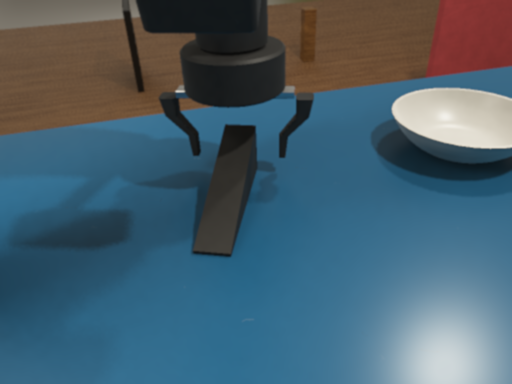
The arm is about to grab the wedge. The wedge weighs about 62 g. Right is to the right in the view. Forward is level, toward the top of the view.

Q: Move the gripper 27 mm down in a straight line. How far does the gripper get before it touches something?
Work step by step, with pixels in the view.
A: Path of the gripper's tip: (239, 154) to (240, 180)
Height above the table: 16 mm to -11 mm
After 16 mm, a finger hits the table at (280, 173).
Answer: About 16 mm
